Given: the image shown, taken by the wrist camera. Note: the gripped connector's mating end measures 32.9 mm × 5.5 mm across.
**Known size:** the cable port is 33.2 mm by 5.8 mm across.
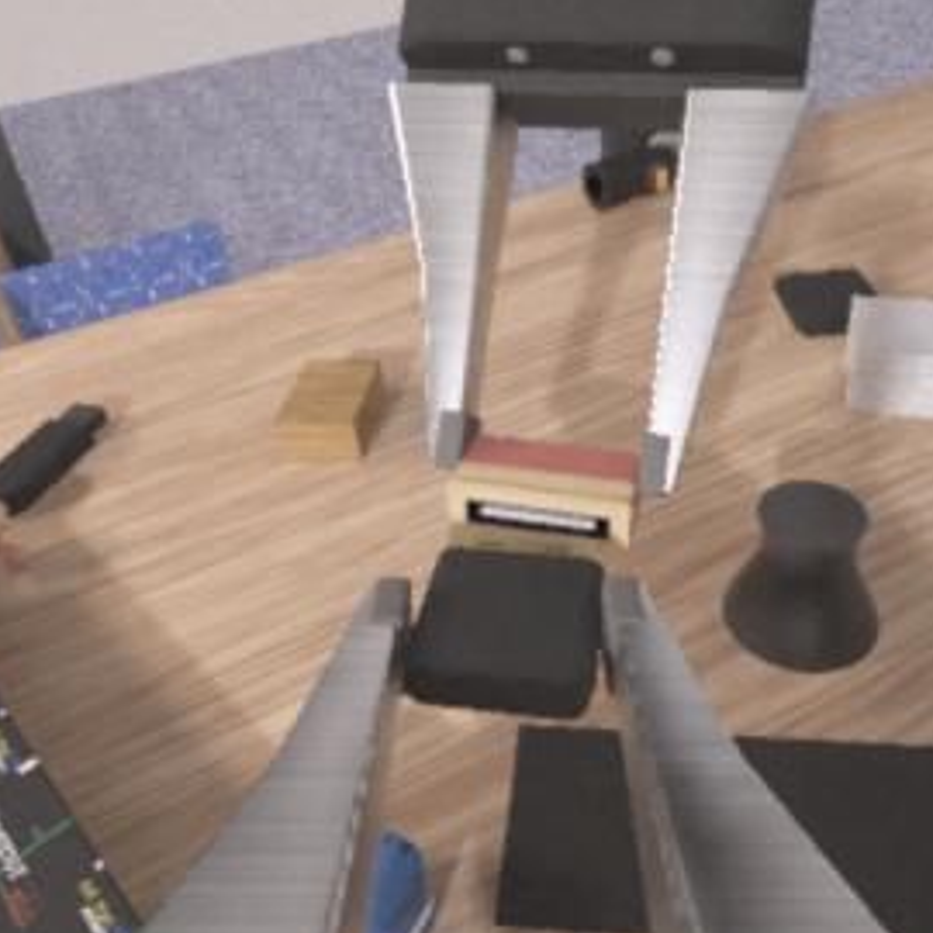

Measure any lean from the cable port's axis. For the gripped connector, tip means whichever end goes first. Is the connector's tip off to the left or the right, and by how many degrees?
The left, 6°

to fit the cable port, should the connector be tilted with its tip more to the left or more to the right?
right

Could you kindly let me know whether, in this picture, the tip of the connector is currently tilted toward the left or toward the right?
The tip is tilted toward the left.
